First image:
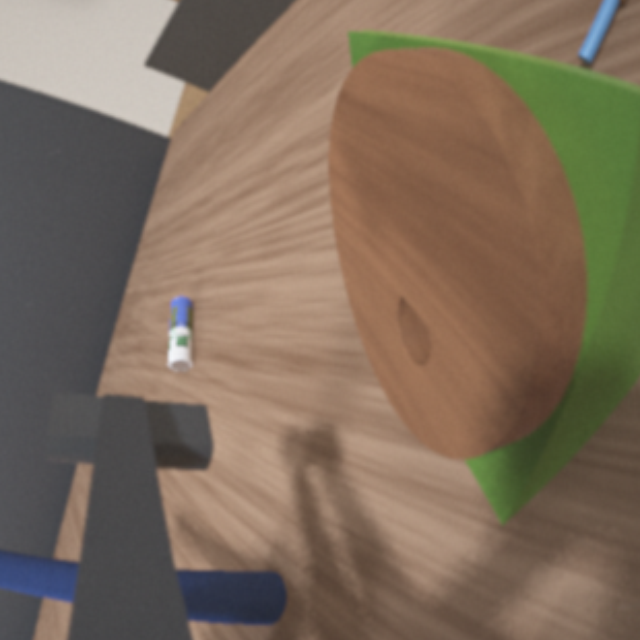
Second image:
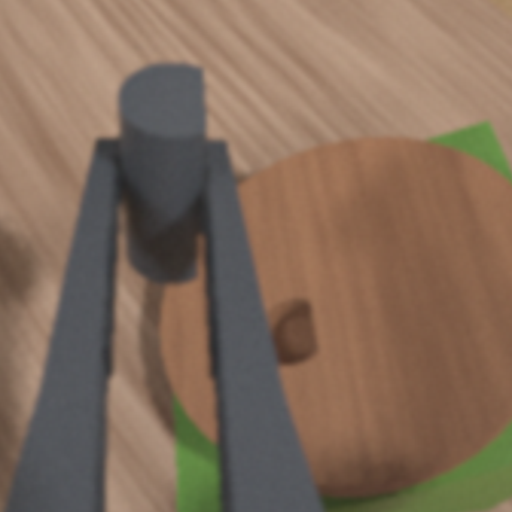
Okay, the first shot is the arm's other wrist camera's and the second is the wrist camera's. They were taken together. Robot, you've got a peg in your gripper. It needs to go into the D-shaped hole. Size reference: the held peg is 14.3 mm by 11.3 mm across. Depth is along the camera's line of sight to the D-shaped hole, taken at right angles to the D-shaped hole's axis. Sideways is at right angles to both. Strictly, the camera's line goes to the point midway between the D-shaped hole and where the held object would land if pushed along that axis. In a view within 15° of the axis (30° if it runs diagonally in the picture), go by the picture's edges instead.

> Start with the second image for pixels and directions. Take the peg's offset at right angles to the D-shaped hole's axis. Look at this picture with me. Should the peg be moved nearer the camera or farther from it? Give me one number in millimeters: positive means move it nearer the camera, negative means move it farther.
-4.1 mm
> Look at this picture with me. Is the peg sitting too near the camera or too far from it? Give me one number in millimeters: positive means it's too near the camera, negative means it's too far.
+4.1 mm
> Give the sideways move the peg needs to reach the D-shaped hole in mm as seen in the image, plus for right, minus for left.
+10.7 mm
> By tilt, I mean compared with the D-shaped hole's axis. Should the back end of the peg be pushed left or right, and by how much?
Left, 20.1°
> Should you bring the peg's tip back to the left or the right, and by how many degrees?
The right, 20.1°
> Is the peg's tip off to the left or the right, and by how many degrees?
The left, 20.1°
